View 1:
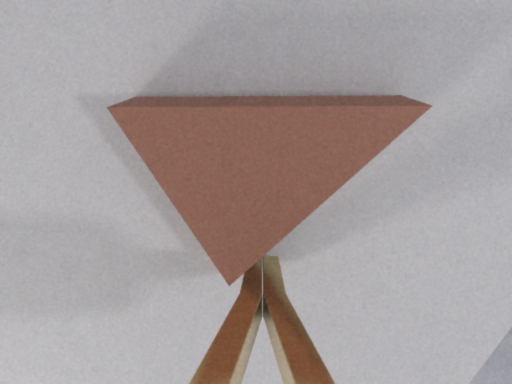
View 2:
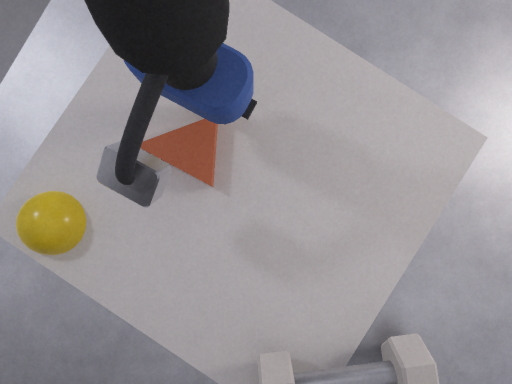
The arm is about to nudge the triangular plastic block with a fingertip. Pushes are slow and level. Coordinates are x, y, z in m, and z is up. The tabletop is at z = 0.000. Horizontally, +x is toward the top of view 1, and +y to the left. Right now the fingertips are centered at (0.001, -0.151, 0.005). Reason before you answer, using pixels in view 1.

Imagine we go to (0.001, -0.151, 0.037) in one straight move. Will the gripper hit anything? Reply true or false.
Path of the gripper's tip: (262, 266) to (262, 328)
Height above the table: 0.005 m to 0.037 m
Nothing is in the way.
Answer: false
